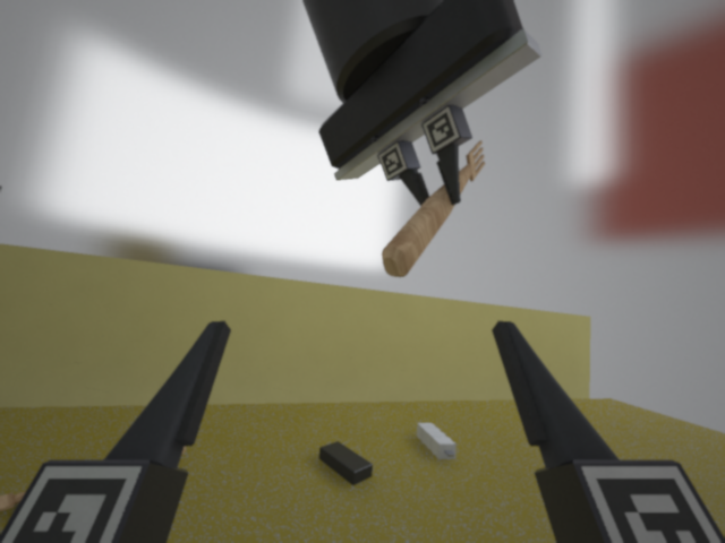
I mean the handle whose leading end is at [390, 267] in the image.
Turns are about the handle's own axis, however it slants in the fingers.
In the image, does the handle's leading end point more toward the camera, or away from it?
Toward
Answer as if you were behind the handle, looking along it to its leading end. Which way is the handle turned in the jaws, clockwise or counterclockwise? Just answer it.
Counterclockwise
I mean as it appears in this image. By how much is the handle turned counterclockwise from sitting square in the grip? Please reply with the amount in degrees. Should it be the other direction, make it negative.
-17
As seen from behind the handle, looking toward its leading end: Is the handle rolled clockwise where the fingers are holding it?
No
